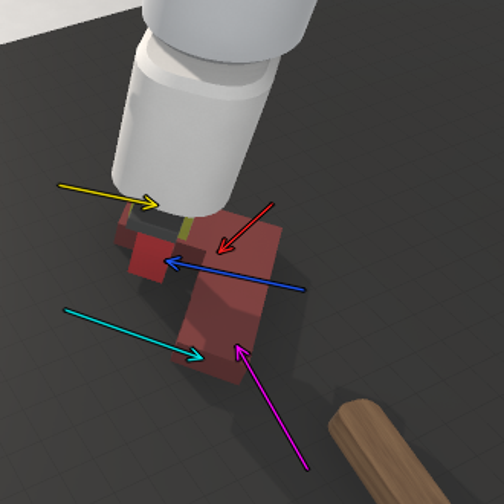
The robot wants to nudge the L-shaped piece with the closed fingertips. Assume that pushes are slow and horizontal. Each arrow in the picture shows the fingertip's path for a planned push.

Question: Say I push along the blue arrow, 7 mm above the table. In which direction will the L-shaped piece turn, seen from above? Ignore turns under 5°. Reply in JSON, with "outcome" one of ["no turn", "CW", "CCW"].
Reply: {"outcome": "no turn"}

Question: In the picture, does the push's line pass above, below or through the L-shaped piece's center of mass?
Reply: Through it

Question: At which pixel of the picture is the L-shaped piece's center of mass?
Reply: (206, 268)

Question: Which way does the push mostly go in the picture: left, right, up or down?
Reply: left
